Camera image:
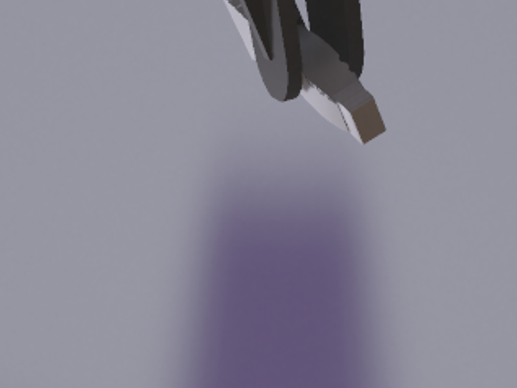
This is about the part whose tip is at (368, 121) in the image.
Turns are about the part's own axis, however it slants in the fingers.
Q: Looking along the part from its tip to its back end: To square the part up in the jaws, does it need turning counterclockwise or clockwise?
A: Clockwise

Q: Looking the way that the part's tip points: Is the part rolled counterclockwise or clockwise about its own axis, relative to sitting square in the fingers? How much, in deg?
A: Clockwise, 19 degrees

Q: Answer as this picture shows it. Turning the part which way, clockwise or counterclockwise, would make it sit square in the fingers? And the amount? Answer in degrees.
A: Clockwise, 19 degrees

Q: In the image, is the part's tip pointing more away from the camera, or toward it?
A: Toward

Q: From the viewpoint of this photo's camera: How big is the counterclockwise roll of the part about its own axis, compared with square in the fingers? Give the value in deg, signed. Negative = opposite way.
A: 19
